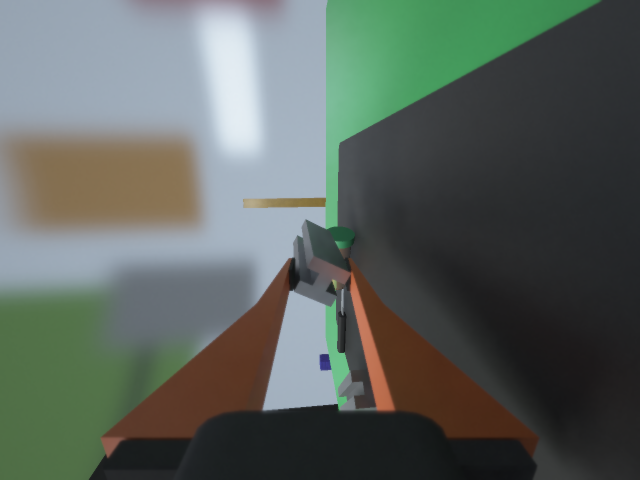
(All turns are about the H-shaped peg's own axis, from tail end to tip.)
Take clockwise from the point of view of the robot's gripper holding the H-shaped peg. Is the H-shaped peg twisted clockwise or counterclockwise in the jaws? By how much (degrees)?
28° clockwise
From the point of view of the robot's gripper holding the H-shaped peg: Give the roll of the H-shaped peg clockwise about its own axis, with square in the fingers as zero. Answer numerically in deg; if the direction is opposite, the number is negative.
28
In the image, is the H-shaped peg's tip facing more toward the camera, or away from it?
away
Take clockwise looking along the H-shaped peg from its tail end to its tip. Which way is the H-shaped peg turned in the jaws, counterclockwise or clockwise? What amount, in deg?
28° clockwise
